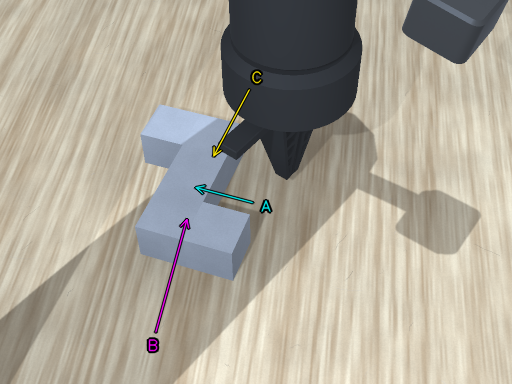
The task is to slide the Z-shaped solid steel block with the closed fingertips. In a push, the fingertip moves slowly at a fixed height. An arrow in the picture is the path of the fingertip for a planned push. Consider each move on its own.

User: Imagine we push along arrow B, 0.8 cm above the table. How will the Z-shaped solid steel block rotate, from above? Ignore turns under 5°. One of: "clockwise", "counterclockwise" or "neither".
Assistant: neither

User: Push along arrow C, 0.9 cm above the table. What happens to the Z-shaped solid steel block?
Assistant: It slides along with almost no turn.
